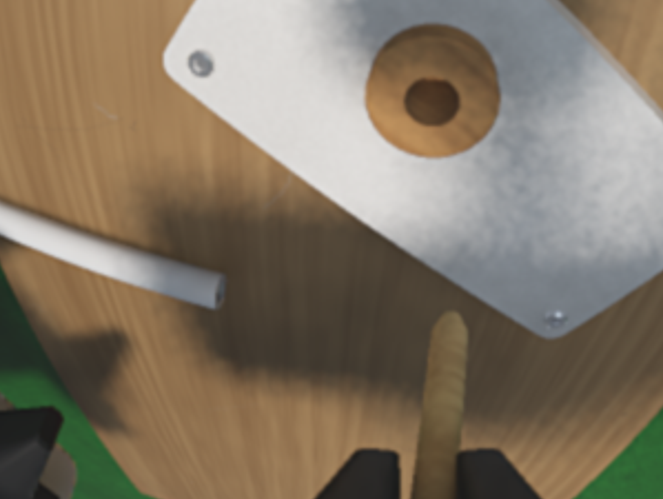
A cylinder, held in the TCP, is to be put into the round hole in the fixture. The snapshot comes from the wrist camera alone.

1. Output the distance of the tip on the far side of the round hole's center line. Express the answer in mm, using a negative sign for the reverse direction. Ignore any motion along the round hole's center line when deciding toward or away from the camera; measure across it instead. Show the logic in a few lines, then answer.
Tip at (451, 317), round hole at (432, 102)
Gap along the axis ≈ 0.2 mm
Pushed straight in, it lands at (451, 316)
Its miss has a component of 209.8 px away from the camera
Scale that way ≈ 5.36 px/mm
Offset = 209.8 / 5.36 = 39.1 mm
Final answer: 39.1

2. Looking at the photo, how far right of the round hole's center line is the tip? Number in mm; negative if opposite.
3.7
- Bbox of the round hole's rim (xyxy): [403, 76, 460, 126]
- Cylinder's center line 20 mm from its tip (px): (441, 420)
